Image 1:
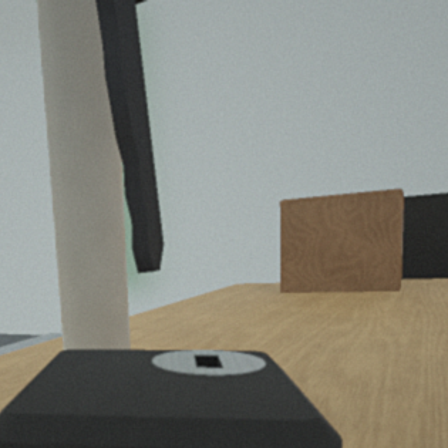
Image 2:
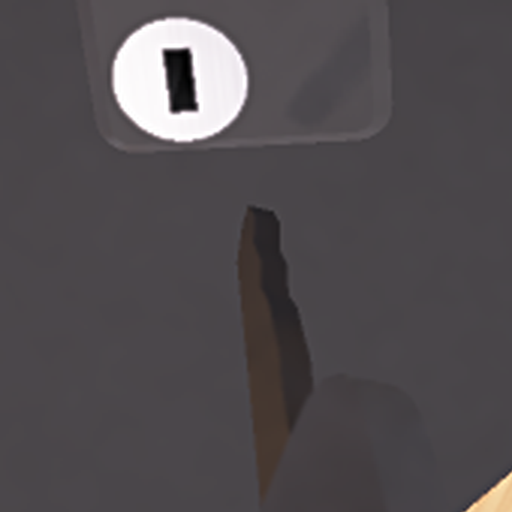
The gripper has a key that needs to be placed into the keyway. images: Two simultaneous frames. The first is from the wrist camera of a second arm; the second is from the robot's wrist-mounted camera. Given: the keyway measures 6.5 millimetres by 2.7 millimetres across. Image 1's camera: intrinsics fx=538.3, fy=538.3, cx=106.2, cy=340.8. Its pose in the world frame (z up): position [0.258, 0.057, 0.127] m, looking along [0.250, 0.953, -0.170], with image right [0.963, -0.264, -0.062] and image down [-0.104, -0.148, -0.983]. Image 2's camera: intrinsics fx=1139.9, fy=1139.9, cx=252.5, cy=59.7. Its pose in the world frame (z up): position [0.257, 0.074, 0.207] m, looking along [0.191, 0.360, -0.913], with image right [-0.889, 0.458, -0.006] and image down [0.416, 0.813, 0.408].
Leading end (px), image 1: (149, 271)
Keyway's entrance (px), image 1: (207, 361)
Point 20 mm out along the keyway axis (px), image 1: (211, 169)
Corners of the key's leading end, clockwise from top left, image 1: (137, 273), (144, 271), (160, 270), (154, 271)
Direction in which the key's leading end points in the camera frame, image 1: [0.14, 0.97, 0.18]
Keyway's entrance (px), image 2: (180, 80)
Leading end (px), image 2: (257, 217)
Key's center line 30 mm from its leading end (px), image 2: (292, 466)
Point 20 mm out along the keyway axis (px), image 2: (149, 194)
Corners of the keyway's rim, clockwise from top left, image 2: (160, 48), (191, 46), (199, 112), (169, 114)
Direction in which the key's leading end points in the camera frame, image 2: [-0.07, -0.38, 0.92]
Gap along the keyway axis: 9 mm
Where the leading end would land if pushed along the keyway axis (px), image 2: (263, 165)
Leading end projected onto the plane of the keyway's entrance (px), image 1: (149, 345)

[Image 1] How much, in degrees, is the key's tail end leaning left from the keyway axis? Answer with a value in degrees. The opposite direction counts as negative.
7

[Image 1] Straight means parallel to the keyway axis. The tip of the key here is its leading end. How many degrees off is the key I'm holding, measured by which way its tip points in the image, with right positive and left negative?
7°

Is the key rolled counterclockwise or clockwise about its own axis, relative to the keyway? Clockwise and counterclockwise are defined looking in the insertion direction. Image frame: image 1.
Clockwise

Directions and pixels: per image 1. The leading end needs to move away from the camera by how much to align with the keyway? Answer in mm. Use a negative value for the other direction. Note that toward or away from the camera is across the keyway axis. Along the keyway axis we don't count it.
-9

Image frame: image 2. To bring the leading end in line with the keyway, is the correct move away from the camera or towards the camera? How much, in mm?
Towards, 7 mm

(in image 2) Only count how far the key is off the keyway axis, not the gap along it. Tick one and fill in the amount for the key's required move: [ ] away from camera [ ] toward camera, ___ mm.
Toward camera, 7 mm

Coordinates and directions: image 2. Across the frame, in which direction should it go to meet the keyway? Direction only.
left
